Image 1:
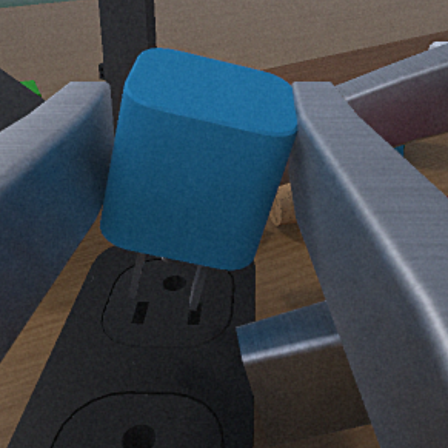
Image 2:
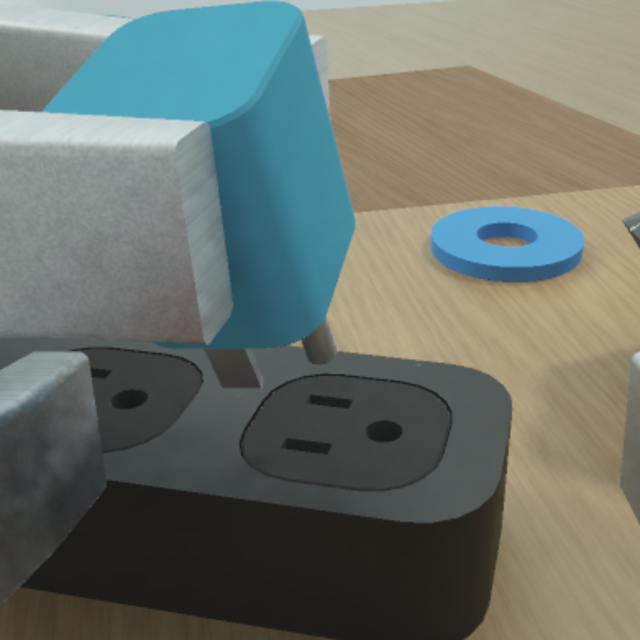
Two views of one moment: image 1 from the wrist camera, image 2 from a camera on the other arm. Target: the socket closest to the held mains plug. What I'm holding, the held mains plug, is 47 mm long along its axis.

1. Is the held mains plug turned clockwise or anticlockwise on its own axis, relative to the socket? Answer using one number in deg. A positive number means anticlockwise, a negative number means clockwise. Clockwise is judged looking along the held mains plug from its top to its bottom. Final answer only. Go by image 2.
1

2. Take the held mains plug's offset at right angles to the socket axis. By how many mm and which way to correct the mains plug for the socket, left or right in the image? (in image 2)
9 mm right

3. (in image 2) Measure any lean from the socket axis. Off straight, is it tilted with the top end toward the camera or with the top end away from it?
Top toward

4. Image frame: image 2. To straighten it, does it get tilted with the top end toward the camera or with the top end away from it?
Top away

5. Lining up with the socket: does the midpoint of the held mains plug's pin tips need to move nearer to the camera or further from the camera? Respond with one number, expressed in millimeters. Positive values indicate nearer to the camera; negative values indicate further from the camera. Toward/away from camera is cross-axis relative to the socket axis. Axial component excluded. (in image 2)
2

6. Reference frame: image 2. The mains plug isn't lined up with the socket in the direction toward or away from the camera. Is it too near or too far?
Too far

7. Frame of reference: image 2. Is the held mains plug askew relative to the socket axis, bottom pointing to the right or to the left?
Right
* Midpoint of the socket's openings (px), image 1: (170, 298)
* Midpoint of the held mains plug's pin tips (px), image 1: (167, 276)
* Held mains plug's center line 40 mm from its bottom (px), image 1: (207, 120)
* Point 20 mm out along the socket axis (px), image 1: (167, 226)
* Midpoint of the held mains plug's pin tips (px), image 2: (286, 356)
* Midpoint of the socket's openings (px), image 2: (348, 426)
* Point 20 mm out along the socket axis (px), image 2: (344, 318)
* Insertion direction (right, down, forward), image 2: [-0.02, 0.84, 0.55]
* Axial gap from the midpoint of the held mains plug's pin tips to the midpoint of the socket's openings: 13 mm
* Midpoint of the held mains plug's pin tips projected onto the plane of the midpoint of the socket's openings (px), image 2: (292, 424)
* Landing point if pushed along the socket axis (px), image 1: (169, 324)
